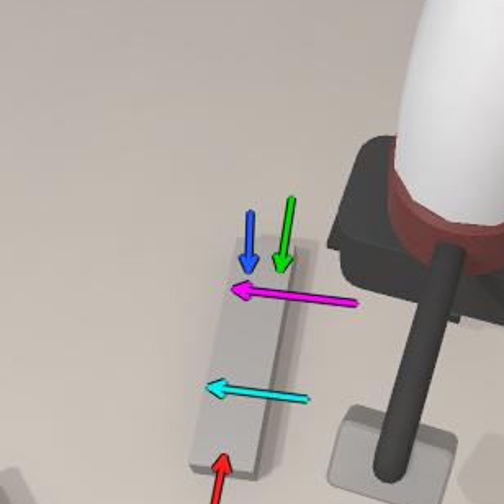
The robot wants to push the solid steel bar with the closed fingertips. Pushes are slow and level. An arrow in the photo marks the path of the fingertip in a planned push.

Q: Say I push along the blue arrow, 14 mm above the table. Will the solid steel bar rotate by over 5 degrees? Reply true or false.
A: false
